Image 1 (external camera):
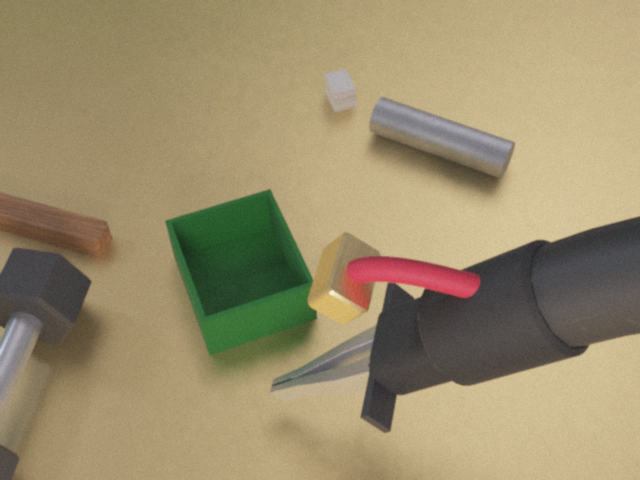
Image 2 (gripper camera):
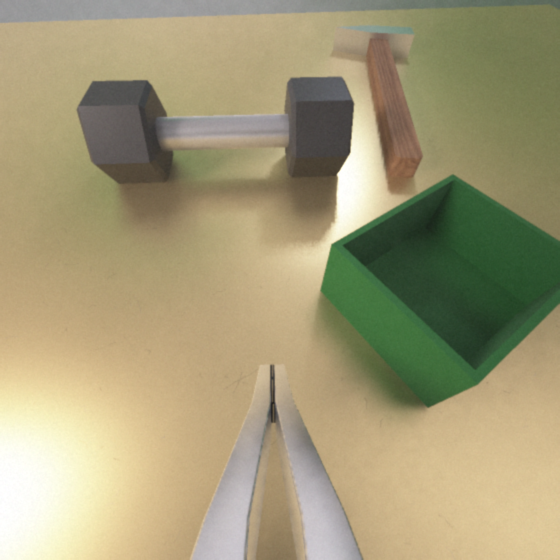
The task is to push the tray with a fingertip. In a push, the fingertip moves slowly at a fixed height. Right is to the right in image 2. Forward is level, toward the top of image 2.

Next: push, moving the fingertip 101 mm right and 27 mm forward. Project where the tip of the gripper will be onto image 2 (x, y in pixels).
(473, 325)

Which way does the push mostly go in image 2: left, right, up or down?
right

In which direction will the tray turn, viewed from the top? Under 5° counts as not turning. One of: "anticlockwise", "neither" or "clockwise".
anticlockwise

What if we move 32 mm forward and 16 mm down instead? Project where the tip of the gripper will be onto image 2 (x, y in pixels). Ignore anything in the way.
(273, 328)
